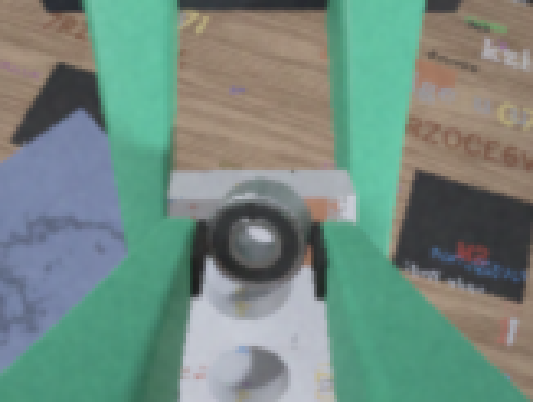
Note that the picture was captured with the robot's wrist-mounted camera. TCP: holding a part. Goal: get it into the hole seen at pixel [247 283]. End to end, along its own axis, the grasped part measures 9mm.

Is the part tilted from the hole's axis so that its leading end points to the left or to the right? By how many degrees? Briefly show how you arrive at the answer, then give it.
Leading end at (264, 224)
10 mm back along its center line: (254, 246)
If it were straight, that would be at (267, 248)
The difference has a component of 12.7 px to the left
At about 5.49 px/mm, that's 12.7 / 5.49 = 2.3 mm
Its back end leans asin(2.3 / 10) = 13° that way, so its leading end points to the right
Answer: 13 degrees right
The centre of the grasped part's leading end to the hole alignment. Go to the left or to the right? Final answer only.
Left
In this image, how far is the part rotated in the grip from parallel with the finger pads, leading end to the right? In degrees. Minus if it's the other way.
11
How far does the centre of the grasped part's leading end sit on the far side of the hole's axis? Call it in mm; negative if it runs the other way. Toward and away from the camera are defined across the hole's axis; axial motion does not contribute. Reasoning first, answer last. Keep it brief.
Leading end at (264, 224), hole at (247, 283)
Gap along the axis ≈ 10.8 mm
Pushed straight in, it lands at (262, 202)
Its miss has a component of 79.0 px nearer to the camera
Scale that way ≈ 4.19 px/mm
Offset = 79.0 / 4.19 = 18.9 mm
Answer: -18.9
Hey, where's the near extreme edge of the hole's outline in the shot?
(244, 243)
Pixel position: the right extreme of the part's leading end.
(313, 225)
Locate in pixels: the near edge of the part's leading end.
(261, 178)
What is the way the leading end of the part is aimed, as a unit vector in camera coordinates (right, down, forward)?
[0.18, -0.25, 0.95]
